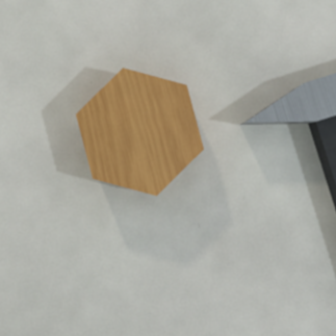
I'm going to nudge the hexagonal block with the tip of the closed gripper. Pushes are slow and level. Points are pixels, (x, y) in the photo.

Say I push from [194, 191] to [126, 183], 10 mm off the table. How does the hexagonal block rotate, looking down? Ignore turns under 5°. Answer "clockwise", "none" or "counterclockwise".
clockwise

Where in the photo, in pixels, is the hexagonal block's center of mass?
[140, 132]
